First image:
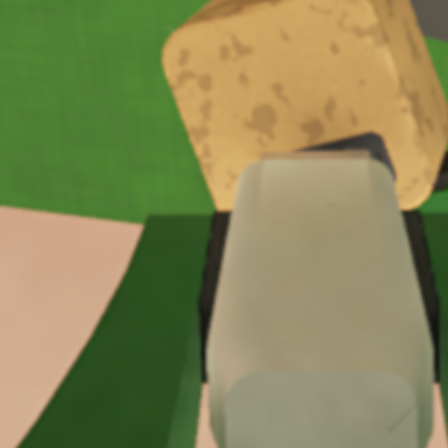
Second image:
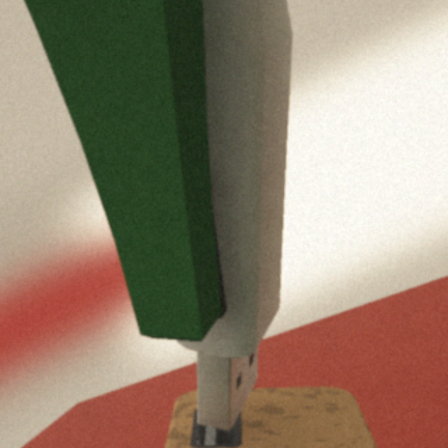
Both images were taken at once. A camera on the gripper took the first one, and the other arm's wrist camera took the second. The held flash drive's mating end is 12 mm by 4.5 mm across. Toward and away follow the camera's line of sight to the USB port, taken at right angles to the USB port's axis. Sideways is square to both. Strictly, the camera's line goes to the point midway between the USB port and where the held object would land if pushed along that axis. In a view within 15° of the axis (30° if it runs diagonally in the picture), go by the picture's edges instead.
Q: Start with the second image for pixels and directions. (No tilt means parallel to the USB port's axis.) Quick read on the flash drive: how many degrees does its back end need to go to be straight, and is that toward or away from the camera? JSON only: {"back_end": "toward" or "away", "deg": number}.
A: {"back_end": "away", "deg": 16}
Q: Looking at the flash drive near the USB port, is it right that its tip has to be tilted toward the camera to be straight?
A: Yes
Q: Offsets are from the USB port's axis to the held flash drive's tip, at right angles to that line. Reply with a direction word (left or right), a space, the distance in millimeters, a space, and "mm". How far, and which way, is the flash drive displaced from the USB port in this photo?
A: right 1.6 mm
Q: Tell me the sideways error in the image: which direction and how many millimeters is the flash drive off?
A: Right, 1.6 mm
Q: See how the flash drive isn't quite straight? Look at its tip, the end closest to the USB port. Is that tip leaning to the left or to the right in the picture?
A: Left
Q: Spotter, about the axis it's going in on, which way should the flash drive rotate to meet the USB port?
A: Counterclockwise
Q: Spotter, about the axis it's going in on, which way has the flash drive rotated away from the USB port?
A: Clockwise
